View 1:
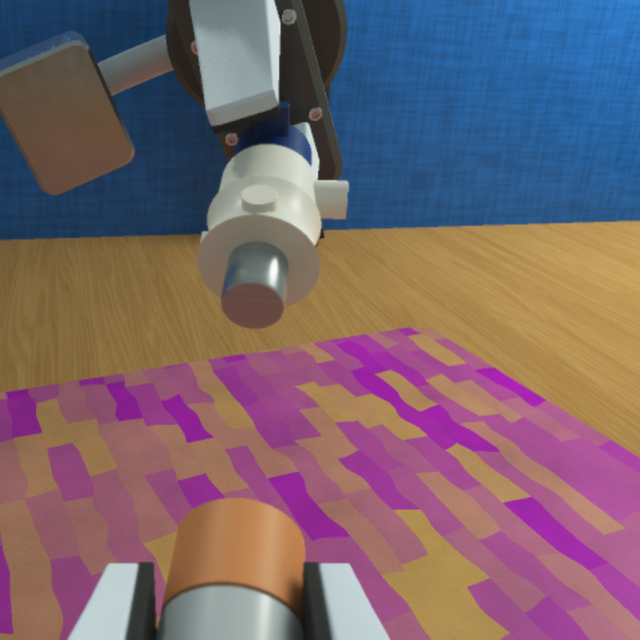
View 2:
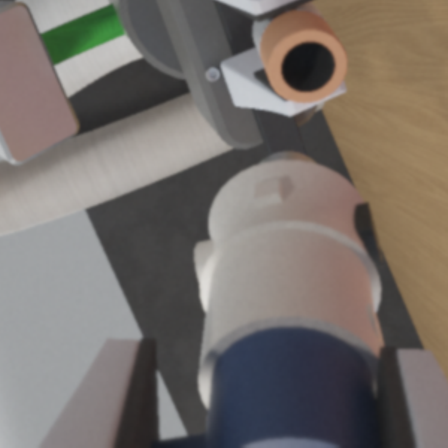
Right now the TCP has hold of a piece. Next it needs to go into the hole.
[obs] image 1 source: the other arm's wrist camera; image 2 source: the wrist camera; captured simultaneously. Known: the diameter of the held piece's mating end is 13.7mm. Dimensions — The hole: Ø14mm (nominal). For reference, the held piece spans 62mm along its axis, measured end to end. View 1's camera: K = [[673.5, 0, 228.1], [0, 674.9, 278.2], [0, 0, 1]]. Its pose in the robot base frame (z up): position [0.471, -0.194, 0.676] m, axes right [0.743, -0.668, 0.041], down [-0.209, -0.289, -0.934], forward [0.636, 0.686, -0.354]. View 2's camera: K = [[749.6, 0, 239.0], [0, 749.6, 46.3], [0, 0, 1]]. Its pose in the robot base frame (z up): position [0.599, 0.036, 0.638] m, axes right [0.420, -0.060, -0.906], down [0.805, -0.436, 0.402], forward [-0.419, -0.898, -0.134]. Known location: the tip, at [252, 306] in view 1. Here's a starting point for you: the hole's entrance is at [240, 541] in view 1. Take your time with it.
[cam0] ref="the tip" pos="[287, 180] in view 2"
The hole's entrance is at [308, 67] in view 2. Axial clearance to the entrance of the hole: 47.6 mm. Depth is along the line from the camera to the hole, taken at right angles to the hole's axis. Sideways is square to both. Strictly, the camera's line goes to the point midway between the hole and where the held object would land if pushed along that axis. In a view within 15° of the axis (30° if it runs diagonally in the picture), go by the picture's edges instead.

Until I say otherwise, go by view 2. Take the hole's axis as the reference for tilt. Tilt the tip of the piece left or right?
Left
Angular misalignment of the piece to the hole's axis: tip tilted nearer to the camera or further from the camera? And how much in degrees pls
0.3° nearer
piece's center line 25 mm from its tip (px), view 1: [262, 235]
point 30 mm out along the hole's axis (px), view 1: [253, 414]
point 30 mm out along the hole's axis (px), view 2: [337, 121]
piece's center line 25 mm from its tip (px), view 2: [289, 273]
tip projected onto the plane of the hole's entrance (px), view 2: [253, 79]
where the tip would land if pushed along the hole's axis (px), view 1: [229, 477]
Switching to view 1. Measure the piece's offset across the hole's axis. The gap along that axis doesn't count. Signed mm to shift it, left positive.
-2.8 mm
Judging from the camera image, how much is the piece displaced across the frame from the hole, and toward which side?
2.8 mm toward the left
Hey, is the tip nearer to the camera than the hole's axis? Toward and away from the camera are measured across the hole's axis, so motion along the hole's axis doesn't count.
yes
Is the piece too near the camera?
Yes
